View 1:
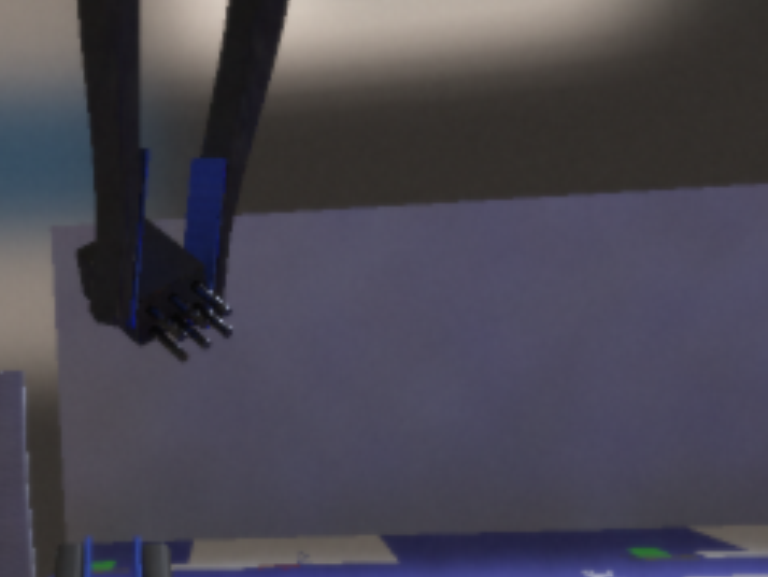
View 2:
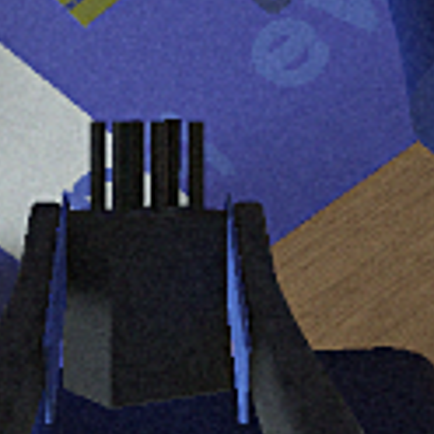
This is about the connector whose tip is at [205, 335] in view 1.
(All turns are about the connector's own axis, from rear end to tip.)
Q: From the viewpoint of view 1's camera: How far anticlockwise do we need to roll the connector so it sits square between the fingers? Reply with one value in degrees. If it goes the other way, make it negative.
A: -31
